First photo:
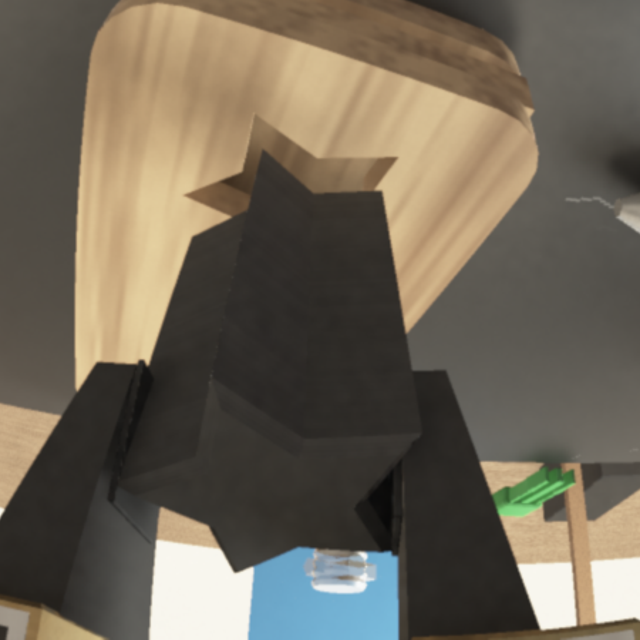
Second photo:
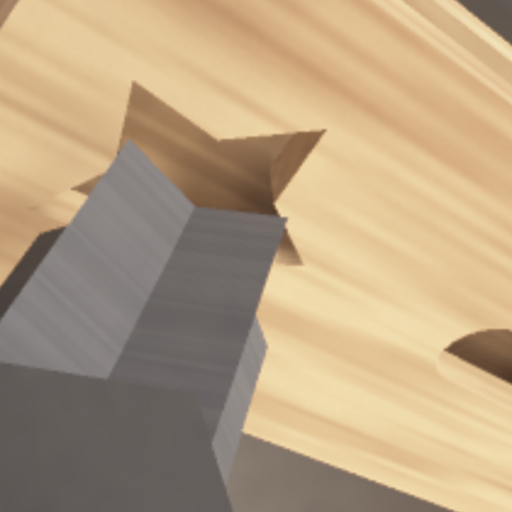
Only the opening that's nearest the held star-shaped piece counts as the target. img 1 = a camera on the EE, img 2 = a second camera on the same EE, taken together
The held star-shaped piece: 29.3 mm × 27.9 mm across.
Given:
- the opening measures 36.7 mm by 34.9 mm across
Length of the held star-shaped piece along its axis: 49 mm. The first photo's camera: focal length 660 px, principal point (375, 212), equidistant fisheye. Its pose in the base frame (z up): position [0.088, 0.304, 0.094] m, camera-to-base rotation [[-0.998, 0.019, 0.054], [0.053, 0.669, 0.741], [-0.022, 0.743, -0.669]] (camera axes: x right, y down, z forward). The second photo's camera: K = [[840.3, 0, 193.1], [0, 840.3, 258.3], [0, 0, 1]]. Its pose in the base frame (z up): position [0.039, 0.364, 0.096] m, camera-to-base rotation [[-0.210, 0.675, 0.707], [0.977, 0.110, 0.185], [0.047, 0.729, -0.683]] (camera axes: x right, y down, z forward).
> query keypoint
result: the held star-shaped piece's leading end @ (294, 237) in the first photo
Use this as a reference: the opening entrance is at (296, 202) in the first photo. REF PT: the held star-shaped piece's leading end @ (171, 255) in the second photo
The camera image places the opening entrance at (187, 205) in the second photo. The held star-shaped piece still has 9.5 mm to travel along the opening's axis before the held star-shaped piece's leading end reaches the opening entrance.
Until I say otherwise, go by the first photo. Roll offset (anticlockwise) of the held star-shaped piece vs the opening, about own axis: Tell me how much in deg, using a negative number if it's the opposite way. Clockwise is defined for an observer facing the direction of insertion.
-1
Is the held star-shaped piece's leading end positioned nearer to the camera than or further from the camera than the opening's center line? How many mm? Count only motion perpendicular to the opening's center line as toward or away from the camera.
2.6 mm nearer
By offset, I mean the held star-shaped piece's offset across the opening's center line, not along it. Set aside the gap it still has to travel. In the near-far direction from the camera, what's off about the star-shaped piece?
It's too near the camera.
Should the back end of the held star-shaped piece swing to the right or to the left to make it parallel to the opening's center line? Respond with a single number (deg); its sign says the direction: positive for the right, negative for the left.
-1
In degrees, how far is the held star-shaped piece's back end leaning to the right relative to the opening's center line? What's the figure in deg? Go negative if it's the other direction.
1
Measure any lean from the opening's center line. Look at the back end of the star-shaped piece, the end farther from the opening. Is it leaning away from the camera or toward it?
Toward it
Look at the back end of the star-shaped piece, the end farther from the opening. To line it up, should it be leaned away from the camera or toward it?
Away
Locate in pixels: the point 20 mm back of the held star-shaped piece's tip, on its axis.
(287, 317)
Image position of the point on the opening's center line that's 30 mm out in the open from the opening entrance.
(275, 365)
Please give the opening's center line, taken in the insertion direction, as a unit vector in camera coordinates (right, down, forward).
[0.02, -0.74, 0.67]
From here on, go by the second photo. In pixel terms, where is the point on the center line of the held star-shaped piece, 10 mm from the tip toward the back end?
(143, 311)
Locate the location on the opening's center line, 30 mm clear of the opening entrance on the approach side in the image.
(200, 417)
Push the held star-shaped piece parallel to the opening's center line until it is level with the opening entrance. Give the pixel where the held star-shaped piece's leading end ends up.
(168, 197)
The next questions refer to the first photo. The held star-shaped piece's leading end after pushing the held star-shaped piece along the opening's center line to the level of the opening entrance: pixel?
(300, 191)
